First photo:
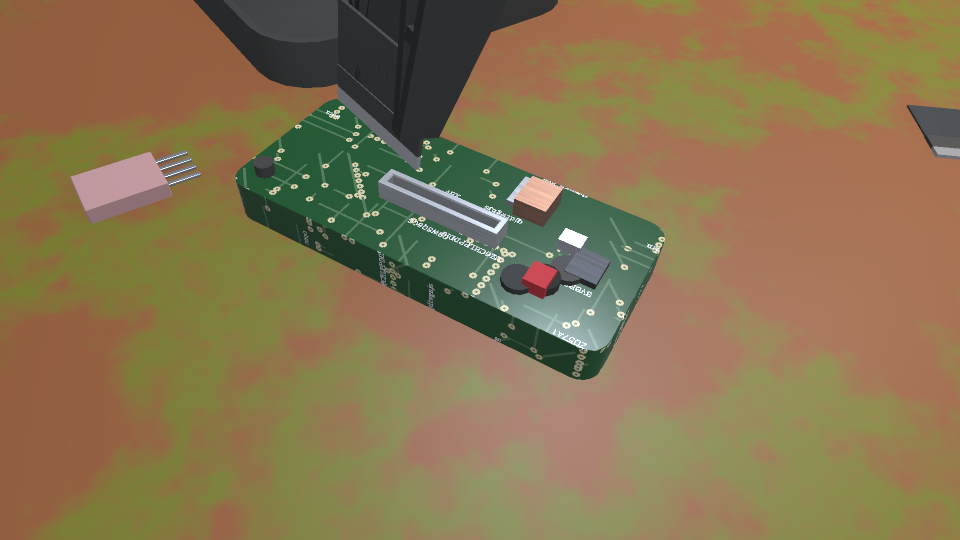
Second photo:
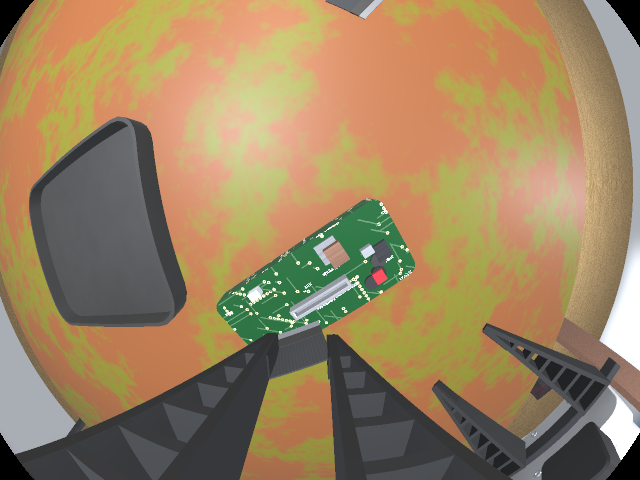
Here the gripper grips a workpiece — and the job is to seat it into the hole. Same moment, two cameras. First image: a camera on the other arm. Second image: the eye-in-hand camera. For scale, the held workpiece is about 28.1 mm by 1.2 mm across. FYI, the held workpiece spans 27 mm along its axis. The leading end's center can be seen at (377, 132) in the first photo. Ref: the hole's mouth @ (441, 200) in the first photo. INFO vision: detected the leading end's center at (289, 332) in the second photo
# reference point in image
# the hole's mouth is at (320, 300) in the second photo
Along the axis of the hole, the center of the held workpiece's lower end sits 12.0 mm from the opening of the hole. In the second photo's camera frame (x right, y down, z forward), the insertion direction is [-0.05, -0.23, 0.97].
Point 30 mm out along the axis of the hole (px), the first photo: (443, 90)
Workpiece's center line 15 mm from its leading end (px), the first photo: (380, 80)
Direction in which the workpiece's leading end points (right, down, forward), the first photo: [-0.16, 0.58, 0.80]
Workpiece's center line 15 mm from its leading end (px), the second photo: (292, 351)
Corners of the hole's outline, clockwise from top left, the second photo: (294, 313), (345, 282), (348, 286), (297, 317)
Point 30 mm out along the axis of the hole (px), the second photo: (325, 338)
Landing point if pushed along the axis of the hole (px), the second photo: (290, 317)
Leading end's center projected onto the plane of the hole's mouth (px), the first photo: (380, 172)
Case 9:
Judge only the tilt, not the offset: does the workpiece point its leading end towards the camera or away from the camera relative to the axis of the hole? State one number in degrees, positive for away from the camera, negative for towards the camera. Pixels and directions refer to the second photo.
3
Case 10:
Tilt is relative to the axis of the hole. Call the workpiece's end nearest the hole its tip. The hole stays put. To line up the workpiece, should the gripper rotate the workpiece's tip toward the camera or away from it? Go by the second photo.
Rotate the tip 3° toward the camera.
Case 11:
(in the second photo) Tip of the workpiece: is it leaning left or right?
Left.
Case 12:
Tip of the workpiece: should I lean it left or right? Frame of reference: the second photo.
Right.
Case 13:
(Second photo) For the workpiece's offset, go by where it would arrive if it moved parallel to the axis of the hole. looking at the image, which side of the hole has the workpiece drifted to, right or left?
left
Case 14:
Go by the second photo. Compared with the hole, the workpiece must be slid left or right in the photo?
Right
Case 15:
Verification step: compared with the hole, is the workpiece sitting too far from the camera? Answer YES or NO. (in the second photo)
YES
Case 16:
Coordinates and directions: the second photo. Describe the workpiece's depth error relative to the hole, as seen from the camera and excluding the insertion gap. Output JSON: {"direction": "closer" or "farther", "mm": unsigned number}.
{"direction": "farther", "mm": 10.1}
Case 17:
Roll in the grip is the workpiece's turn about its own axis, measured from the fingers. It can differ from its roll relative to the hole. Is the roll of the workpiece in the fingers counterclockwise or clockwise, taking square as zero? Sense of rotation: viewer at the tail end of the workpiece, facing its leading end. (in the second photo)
Counterclockwise
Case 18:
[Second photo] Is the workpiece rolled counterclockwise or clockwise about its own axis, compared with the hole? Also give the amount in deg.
Clockwise, 16°
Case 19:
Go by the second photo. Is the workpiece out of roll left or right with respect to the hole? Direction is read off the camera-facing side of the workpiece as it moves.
Right
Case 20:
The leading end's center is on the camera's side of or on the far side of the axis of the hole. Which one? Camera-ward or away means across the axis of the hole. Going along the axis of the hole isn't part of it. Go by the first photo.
Far side
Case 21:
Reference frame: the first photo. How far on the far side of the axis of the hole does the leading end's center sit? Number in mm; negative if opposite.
10.1
